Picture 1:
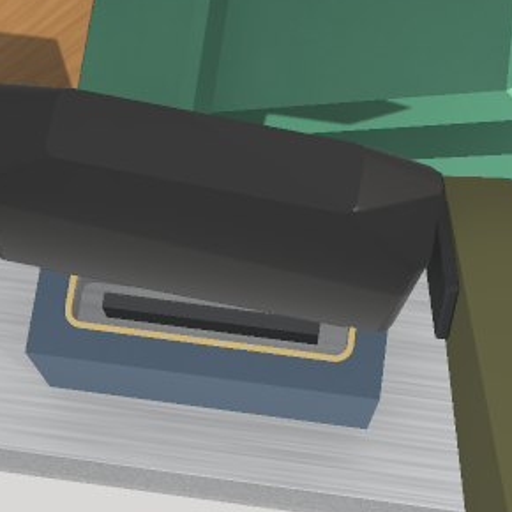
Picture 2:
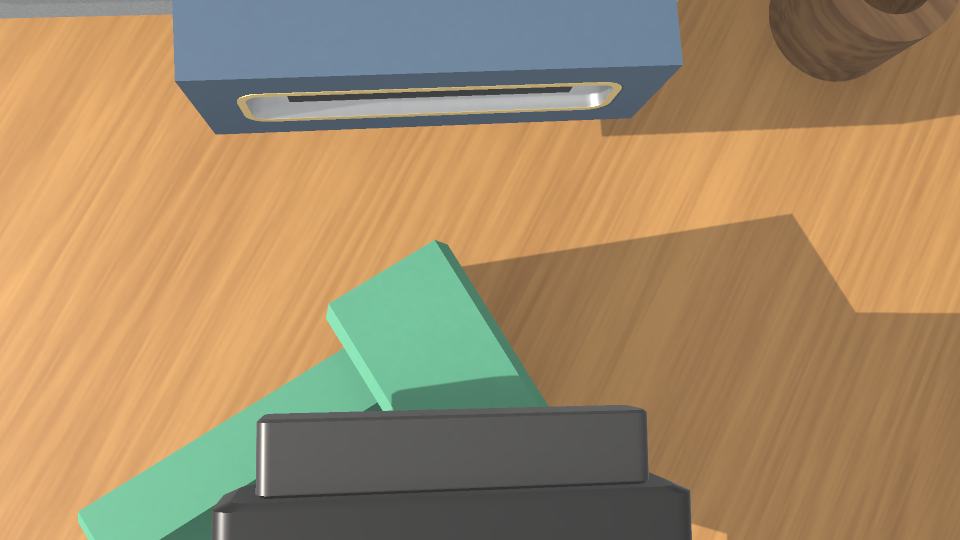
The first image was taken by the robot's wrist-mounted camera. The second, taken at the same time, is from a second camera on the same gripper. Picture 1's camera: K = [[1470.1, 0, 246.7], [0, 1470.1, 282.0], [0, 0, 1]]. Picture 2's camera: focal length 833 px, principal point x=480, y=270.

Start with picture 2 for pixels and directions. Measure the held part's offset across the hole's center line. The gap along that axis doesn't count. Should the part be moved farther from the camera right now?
Yes
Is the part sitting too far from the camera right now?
No
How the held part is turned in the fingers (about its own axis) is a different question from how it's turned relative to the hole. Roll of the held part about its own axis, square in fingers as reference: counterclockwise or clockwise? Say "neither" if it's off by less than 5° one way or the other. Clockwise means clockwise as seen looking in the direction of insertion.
Clockwise
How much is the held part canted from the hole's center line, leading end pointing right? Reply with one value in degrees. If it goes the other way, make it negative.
3
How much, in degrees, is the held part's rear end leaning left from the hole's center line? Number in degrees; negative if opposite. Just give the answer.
3
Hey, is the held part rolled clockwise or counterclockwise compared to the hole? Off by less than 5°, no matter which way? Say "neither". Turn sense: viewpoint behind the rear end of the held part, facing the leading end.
neither
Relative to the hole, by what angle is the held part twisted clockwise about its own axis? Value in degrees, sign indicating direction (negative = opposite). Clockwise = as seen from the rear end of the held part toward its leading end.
3
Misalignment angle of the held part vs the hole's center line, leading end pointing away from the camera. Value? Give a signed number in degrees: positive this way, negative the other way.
-1
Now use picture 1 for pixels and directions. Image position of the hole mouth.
x=210, y=311
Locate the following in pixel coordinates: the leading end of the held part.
x=198, y=269
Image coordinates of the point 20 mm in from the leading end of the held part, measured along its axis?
x=202, y=205
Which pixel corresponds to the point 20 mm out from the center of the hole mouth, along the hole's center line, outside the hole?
x=205, y=267
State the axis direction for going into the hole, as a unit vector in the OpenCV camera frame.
[0.01, 0.26, 0.97]
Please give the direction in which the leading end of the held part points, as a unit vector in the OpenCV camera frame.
[-0.05, 0.28, 0.96]
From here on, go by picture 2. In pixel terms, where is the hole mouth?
x=433, y=102
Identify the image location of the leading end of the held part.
x=455, y=411
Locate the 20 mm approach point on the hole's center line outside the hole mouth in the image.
x=447, y=313
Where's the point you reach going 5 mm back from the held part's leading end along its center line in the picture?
x=456, y=469
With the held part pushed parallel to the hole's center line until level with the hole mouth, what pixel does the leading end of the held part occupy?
x=434, y=93
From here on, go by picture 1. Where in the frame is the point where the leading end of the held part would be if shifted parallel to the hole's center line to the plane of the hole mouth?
x=207, y=333
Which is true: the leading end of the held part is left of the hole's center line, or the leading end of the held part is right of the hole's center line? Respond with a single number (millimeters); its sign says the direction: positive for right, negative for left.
-0.3
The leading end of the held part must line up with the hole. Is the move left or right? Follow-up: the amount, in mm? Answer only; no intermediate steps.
Right, 0.3 mm
